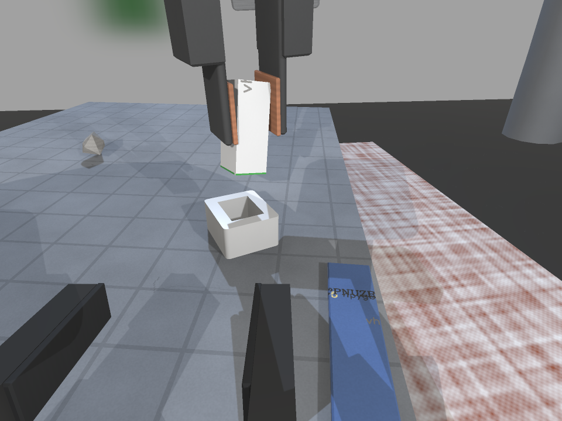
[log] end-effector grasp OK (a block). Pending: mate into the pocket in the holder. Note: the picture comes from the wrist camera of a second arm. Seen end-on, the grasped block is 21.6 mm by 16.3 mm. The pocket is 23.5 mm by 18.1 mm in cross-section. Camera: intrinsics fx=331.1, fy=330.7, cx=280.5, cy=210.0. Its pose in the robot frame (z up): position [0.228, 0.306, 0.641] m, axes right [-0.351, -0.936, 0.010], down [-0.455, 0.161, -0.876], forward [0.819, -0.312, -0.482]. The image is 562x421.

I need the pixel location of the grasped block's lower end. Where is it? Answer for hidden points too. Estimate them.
(242, 170)
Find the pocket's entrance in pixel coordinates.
(240, 207)
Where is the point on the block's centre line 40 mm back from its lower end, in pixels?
(245, 88)
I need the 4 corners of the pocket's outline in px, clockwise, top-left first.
(217, 202), (247, 195), (264, 213), (231, 221)
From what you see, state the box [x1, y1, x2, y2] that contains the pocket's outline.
[217, 195, 264, 221]
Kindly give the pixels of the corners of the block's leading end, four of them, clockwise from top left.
(220, 166), (248, 165), (266, 174), (235, 175)
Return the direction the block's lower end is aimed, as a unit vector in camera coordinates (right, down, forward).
[-0.07, 0.95, 0.31]
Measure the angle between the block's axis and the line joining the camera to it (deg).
79°
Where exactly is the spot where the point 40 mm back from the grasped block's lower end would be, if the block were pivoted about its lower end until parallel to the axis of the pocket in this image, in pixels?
(238, 88)
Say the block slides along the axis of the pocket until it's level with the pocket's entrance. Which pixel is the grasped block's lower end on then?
(244, 206)
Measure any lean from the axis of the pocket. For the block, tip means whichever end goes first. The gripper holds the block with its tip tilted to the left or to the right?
The tip is tilted to the left.
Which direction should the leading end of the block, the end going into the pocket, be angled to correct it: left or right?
right
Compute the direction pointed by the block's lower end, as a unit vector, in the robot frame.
[-0.15, 0.12, -0.98]
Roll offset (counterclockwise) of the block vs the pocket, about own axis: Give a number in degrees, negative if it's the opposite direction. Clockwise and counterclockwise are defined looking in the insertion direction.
1
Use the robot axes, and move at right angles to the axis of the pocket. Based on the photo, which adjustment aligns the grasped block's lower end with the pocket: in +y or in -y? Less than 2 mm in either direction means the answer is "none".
+y
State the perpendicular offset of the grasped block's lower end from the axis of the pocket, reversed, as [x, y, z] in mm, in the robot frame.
[-0.1, 2.4, 0.0]
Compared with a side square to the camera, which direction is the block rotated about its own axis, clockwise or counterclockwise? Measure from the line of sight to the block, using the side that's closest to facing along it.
Counterclockwise
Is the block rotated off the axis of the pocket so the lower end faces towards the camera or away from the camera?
Towards
